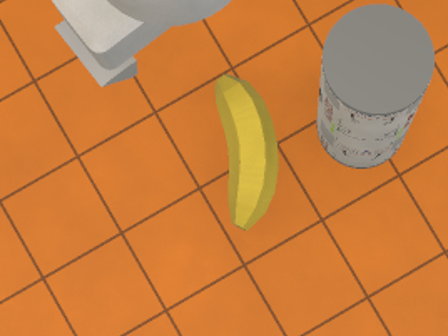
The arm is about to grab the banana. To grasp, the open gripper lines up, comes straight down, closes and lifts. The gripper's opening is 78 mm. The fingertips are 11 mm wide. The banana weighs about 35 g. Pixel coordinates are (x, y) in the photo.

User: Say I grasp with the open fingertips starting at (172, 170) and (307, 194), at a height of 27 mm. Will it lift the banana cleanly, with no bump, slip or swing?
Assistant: No.
